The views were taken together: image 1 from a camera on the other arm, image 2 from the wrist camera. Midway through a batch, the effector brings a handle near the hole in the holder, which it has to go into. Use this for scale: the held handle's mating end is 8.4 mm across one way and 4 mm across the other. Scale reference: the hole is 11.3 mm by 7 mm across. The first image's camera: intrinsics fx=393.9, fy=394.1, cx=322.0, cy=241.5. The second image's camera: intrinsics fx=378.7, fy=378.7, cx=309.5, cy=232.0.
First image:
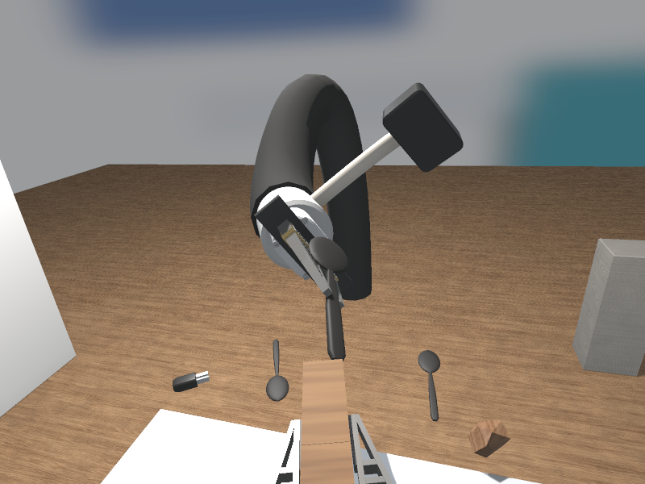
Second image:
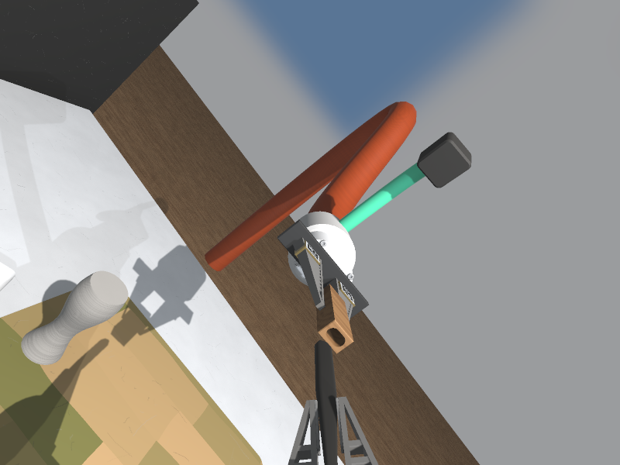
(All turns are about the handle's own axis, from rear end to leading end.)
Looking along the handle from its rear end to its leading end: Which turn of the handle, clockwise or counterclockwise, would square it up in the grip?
Counterclockwise
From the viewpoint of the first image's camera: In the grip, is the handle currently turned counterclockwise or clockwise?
Counterclockwise
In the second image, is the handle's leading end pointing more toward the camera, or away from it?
Away
